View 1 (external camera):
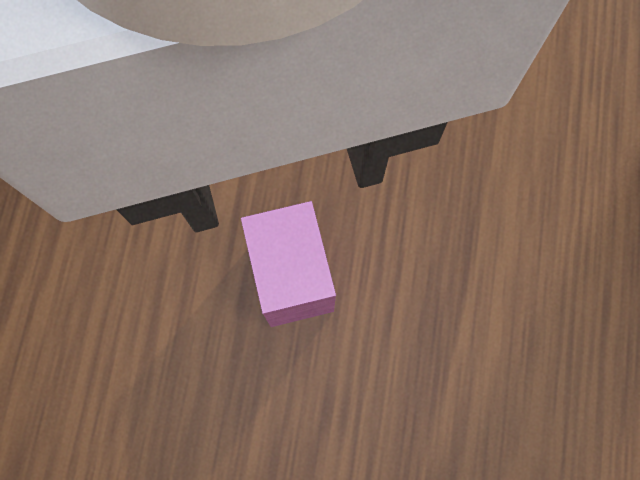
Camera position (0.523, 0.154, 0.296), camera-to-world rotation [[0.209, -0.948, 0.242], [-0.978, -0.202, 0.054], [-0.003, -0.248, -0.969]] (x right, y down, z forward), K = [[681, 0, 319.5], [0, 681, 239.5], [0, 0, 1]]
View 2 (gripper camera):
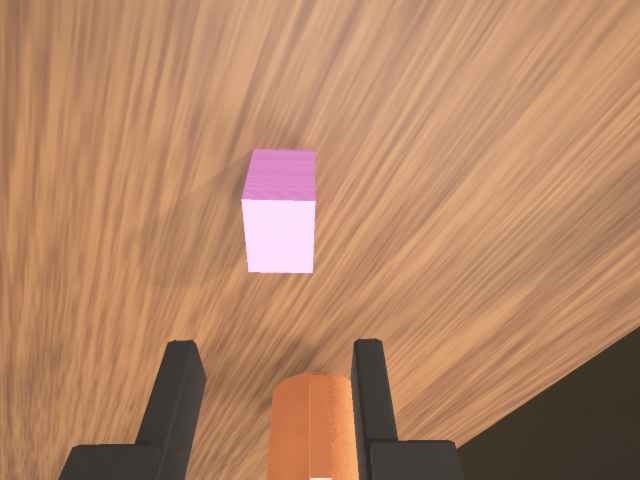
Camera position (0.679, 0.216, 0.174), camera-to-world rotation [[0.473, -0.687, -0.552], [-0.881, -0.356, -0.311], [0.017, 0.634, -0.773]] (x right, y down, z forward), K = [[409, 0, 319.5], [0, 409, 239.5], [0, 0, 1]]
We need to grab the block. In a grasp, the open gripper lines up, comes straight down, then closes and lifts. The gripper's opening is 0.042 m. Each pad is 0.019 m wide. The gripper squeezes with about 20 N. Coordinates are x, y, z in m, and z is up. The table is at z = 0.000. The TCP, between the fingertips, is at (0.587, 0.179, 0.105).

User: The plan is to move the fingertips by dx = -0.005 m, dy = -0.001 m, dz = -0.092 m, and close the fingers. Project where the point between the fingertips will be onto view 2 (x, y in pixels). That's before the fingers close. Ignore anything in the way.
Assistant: (287, 194)

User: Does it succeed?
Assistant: Yes

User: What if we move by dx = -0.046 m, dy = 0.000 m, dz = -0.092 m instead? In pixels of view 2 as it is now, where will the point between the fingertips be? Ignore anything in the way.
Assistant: (251, 252)

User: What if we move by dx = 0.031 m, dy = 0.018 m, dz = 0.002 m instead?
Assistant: (261, 267)

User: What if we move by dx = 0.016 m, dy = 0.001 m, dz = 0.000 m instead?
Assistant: (299, 321)

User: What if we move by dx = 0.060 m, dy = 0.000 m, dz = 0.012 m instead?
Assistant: (412, 235)

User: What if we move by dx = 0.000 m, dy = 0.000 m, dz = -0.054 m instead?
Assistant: (286, 236)

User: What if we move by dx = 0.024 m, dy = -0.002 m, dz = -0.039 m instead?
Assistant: (320, 214)

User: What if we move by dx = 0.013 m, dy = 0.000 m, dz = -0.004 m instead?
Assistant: (298, 319)

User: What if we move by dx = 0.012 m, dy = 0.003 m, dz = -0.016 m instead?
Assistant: (289, 286)
